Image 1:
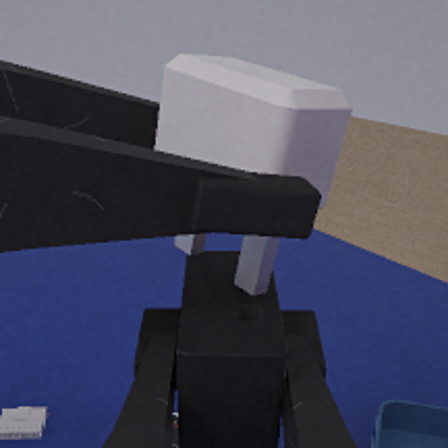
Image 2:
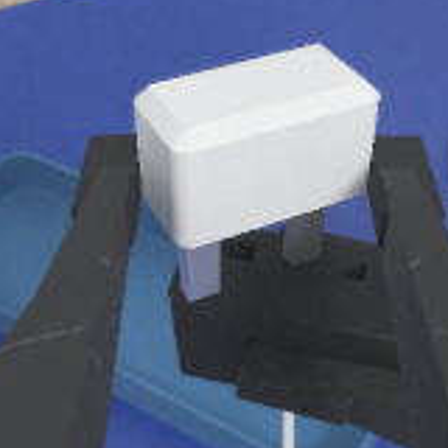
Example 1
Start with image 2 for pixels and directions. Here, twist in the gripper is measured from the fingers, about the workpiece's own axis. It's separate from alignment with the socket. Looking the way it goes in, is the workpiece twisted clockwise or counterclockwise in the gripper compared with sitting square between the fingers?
It's twisted counterclockwise in the gripper.

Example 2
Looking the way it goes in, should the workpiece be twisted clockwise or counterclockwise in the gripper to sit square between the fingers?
It should be twisted clockwise in the gripper.

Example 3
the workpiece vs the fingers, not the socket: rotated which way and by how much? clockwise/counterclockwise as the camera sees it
counterclockwise, 27°

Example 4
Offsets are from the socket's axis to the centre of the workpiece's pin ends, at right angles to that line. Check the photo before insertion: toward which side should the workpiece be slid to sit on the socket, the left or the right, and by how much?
The right, 8 mm

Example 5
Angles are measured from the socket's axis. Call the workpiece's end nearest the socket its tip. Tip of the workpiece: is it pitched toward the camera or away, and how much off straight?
Toward, 9°

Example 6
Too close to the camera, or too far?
Too close.

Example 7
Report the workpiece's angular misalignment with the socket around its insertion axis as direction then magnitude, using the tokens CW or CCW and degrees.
CCW 40

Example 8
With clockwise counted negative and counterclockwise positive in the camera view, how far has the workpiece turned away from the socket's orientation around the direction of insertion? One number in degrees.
+40°
